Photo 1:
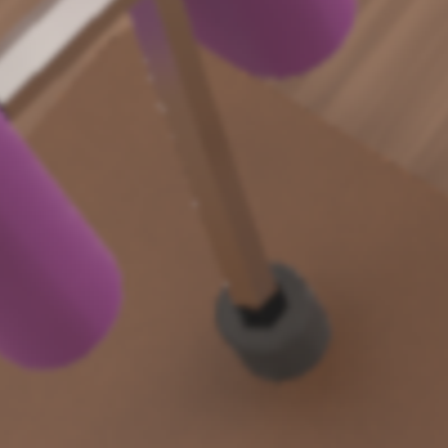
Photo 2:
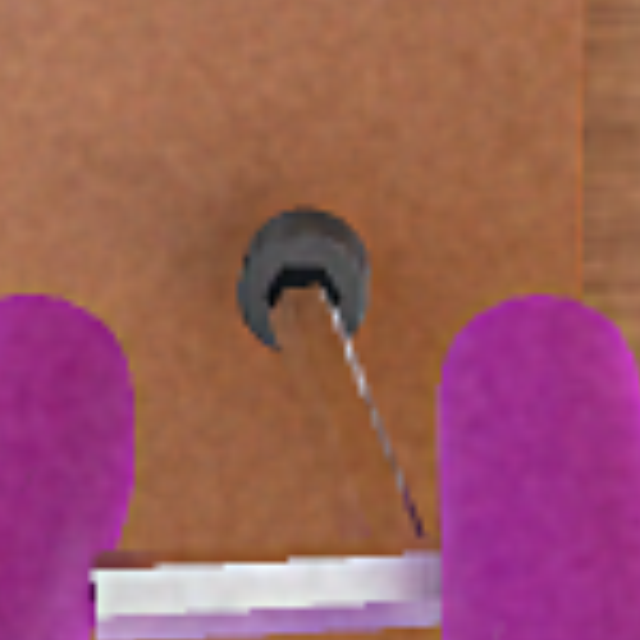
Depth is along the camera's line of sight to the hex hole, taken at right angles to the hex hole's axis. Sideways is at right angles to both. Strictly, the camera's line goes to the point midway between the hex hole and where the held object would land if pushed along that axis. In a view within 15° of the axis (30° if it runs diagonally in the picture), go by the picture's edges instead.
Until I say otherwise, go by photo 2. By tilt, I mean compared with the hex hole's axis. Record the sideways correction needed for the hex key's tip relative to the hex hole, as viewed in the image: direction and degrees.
Right, 9°
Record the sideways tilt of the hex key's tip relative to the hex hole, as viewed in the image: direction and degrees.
Left, 9°
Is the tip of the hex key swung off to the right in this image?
No.
